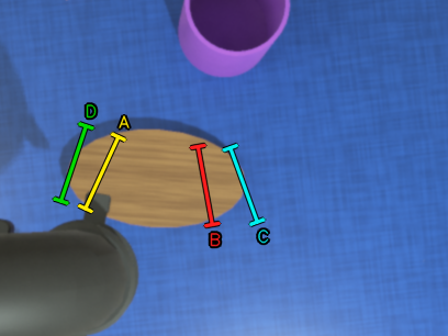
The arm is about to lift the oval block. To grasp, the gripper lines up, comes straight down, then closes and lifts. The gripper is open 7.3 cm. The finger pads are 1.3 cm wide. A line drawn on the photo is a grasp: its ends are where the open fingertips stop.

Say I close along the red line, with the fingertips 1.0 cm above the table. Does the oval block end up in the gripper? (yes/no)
no
